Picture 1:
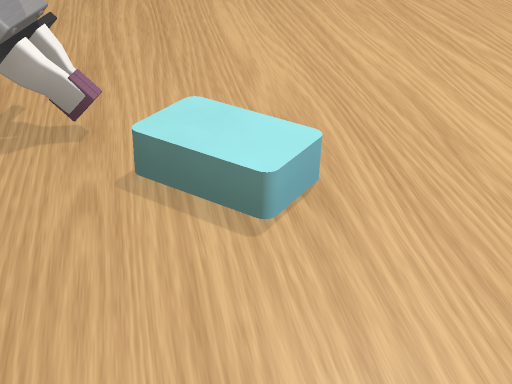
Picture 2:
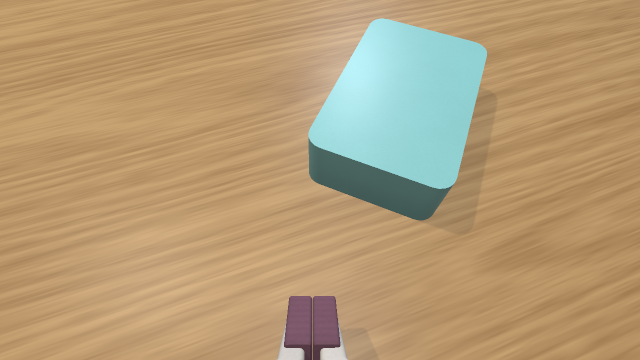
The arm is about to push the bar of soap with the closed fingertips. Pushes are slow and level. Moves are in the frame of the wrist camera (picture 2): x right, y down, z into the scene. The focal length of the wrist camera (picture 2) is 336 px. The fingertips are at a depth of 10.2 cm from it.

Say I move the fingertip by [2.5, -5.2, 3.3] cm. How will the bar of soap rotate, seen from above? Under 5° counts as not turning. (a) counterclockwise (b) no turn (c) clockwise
b

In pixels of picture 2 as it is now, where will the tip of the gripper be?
[376, 161]

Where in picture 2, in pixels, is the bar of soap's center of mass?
[399, 109]

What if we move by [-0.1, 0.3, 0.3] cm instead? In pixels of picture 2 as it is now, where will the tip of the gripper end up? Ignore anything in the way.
[310, 330]
